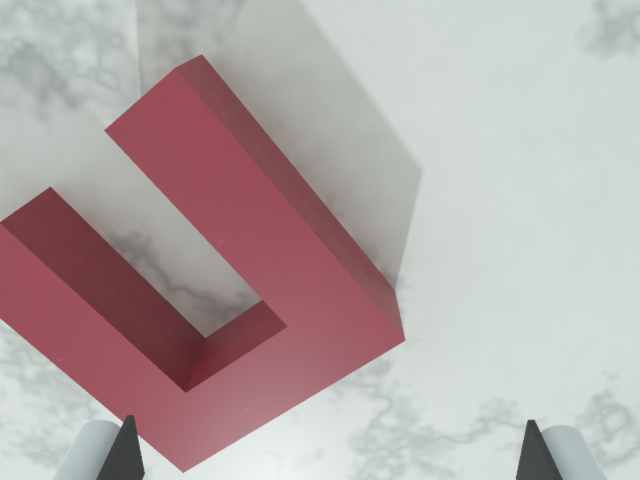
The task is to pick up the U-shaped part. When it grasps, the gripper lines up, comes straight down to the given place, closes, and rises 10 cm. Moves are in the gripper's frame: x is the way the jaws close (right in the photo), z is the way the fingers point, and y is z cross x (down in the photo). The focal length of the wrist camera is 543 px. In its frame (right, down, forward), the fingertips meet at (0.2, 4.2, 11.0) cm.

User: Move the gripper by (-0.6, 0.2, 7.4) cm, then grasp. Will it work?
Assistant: Yes.
